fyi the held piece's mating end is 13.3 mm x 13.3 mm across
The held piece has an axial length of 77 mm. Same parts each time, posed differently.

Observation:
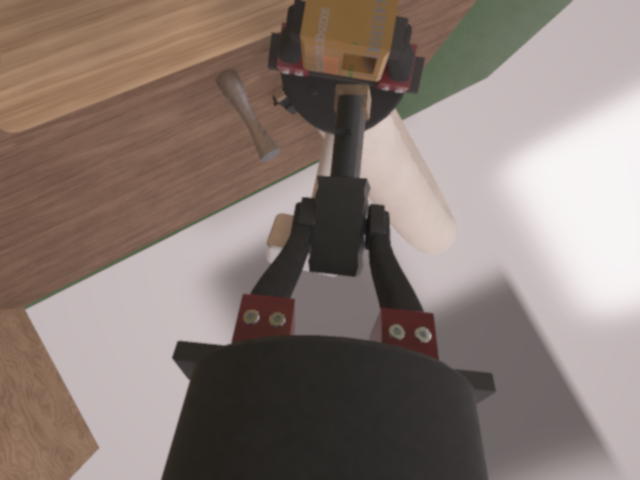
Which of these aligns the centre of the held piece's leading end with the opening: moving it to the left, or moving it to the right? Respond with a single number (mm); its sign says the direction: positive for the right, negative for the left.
0
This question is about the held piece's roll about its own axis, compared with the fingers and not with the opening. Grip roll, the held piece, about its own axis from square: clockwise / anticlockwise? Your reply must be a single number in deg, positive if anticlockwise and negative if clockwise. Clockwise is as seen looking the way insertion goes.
12
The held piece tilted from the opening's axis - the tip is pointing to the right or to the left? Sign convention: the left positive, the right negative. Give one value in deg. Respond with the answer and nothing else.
4
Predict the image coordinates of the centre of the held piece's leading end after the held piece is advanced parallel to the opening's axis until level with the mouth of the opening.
[359, 60]

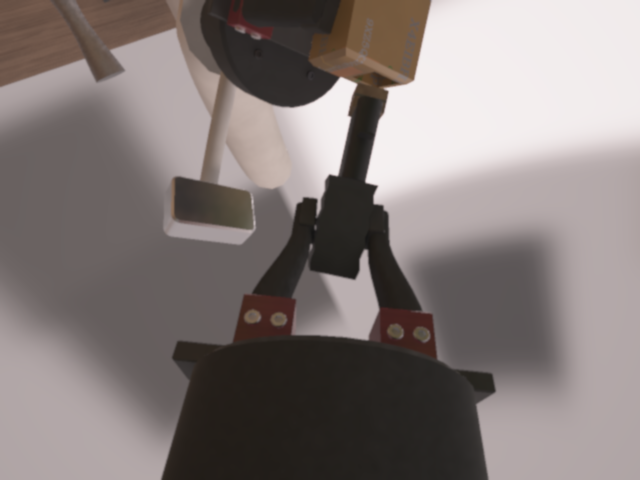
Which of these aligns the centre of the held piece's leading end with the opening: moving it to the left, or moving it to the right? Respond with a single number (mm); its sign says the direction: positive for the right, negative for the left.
1
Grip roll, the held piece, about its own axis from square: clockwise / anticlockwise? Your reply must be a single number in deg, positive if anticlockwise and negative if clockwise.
-5
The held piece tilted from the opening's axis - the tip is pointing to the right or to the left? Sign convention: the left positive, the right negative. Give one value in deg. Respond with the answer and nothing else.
-1
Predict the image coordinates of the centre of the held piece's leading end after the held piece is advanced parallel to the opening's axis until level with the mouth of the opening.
[373, 77]

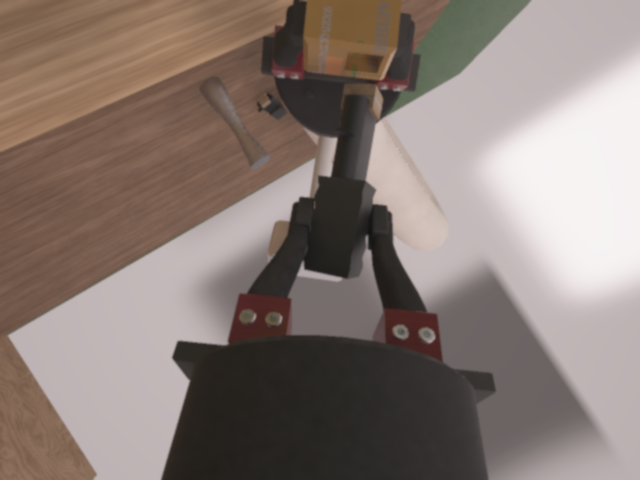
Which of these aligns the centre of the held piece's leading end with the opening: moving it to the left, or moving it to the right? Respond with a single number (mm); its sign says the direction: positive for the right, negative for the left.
-2
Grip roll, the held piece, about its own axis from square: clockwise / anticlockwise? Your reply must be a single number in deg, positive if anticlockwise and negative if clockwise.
20
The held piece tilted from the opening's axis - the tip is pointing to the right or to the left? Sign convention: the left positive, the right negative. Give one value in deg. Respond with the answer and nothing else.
-4
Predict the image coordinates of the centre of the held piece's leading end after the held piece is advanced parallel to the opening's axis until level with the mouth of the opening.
[367, 62]

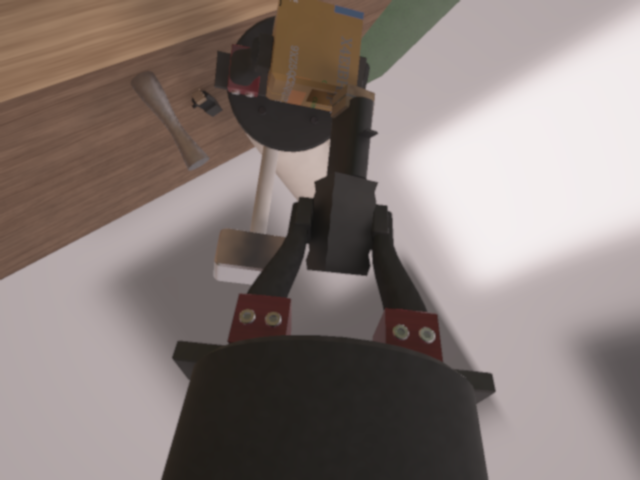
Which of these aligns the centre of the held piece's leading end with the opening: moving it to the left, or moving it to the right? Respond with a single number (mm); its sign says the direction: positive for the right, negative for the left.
-13
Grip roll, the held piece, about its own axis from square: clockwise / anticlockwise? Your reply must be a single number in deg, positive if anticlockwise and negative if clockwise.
-25
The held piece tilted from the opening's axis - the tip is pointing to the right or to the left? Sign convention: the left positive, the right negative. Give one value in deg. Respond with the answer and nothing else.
0
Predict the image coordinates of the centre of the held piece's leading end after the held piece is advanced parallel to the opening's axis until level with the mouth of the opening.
[354, 92]

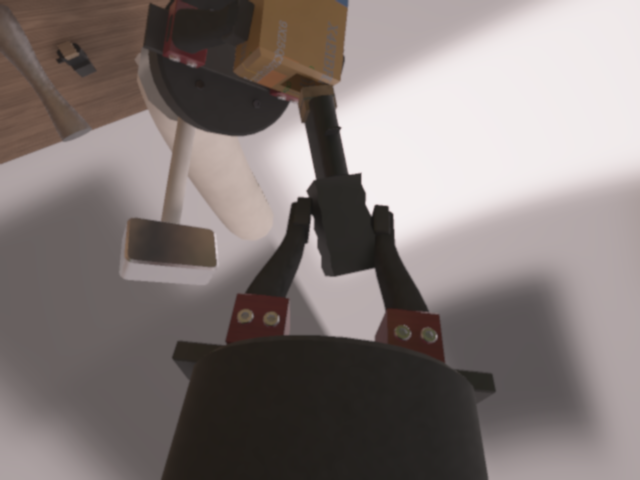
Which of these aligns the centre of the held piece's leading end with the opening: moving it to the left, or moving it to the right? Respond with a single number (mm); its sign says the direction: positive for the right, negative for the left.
-5
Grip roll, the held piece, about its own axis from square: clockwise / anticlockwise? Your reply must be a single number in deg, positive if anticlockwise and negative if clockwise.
-11
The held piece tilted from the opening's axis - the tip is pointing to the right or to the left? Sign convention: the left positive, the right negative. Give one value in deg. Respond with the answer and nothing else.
17
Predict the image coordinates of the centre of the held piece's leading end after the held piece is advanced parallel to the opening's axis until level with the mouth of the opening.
[314, 87]

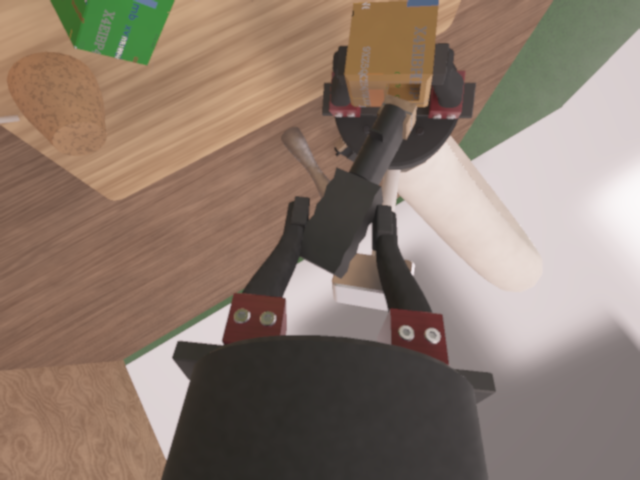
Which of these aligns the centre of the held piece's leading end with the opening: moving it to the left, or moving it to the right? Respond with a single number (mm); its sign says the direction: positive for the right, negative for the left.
0
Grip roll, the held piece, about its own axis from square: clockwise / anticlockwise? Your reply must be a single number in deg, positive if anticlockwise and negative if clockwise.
14
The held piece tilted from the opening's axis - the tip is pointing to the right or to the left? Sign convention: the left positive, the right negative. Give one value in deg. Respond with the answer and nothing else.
-21
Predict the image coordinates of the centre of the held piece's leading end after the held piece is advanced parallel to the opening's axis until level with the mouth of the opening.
[404, 86]
